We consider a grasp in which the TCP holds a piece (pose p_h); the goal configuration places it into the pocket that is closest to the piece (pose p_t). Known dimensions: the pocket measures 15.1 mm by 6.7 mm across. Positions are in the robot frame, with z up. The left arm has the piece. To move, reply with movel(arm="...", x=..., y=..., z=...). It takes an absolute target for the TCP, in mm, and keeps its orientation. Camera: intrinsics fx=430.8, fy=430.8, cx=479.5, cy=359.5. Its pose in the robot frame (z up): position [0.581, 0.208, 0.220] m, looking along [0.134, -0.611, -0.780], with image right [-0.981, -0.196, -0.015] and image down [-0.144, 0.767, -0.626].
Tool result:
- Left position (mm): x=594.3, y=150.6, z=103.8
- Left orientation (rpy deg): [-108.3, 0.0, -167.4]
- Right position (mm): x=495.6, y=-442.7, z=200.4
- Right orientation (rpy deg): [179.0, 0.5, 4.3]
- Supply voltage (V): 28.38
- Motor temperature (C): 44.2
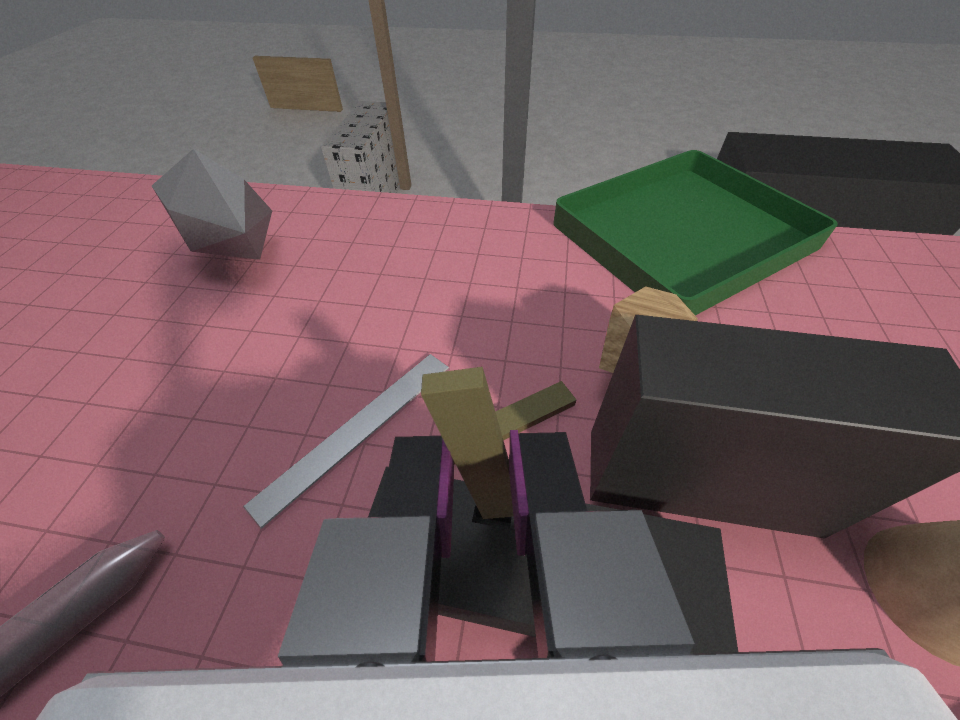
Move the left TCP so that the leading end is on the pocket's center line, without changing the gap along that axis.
movel(arm="left", x=598.1, y=149.5, z=103.8)
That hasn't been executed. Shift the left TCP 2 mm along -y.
movel(arm="left", x=594.3, y=148.6, z=103.8)
